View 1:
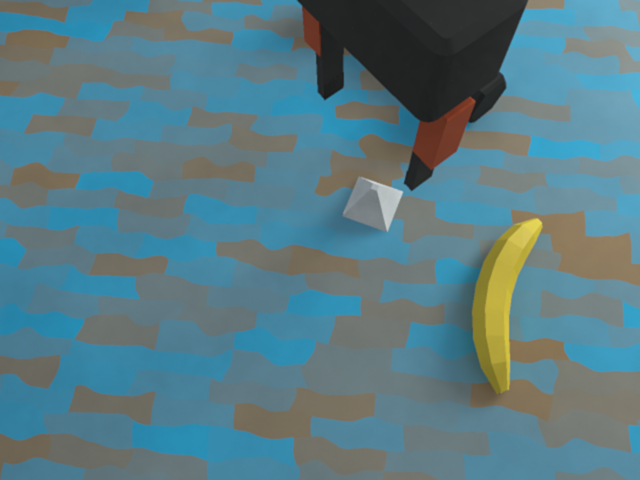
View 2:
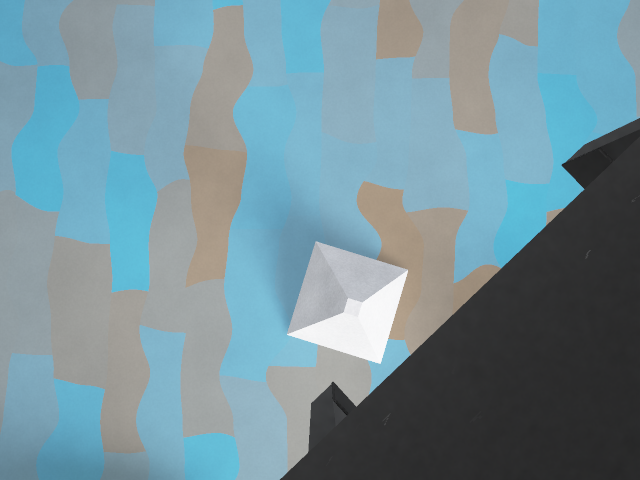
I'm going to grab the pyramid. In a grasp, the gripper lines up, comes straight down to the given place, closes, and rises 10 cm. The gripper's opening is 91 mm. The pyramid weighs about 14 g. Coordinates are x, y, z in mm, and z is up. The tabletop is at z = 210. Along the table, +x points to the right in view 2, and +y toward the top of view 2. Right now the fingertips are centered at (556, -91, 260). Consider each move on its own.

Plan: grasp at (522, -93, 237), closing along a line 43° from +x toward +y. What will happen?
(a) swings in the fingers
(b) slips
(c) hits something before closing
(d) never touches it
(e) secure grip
b

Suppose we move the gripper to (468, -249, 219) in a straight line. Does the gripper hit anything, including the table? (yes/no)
yes
